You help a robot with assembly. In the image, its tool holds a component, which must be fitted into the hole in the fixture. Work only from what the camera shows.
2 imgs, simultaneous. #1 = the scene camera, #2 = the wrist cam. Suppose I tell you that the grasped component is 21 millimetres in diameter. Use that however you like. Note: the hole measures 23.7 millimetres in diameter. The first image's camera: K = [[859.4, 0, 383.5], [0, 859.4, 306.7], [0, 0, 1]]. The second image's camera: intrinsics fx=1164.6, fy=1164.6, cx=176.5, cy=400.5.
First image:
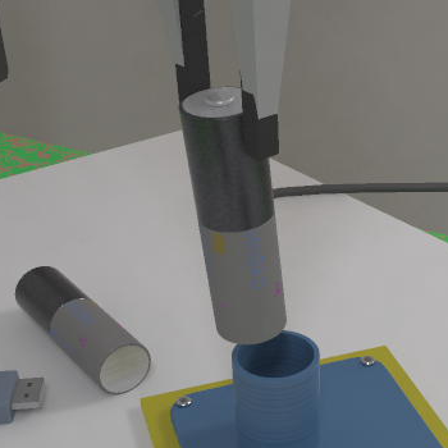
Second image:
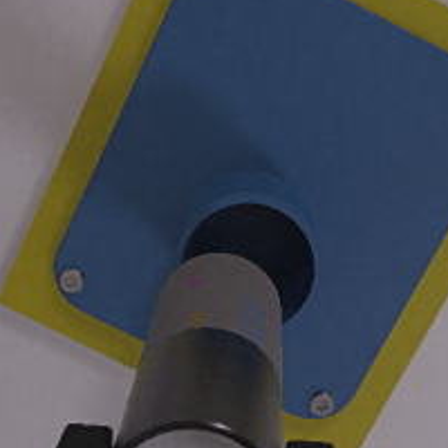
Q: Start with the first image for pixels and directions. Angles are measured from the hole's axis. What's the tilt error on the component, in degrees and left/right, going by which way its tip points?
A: 3.9° right
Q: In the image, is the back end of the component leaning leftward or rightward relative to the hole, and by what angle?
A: Leftward, 3.9°
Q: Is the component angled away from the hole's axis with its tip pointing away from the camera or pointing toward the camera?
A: Away
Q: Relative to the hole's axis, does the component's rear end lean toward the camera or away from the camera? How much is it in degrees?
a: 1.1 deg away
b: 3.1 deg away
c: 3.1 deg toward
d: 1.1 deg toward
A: c
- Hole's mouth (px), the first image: (275,354)
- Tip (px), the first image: (251,323)
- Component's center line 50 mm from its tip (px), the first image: (230,173)
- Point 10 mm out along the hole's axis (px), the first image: (274,327)
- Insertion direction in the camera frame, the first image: [-0.04, 0.84, 0.54]
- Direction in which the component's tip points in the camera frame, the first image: [0.02, 0.81, 0.59]
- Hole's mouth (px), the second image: (247,269)
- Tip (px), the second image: (219,312)
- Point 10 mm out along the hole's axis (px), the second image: (246,281)
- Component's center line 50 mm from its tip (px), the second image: (202,433)
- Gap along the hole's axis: 11.7 mm
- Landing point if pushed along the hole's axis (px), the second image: (221,297)
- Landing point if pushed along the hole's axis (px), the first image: (253,355)
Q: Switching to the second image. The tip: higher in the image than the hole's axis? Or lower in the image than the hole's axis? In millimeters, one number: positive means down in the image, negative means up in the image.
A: 5.1
